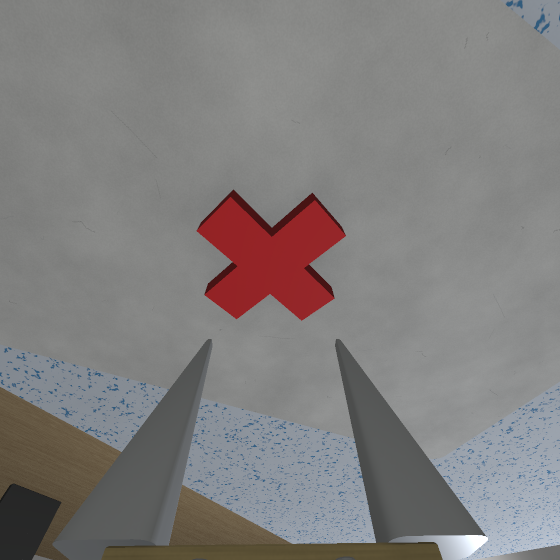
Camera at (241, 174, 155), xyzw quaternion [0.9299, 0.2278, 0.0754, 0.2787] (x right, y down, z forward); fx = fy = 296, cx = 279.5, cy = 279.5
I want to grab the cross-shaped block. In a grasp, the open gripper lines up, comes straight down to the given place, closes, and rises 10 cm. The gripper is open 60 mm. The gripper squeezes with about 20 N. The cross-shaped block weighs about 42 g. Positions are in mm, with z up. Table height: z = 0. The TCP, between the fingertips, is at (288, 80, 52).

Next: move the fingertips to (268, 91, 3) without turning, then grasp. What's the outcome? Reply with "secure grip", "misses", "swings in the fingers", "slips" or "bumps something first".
bumps something first

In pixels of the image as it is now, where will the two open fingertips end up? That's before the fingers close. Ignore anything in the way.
(200, 257) and (302, 258)

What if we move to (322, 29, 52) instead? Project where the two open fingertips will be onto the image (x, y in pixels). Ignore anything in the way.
(235, 414) and (335, 414)

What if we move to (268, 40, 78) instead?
(128, 425) and (259, 425)

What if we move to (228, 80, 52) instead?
(80, 297) and (220, 297)

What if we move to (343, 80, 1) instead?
(301, 313) and (389, 313)
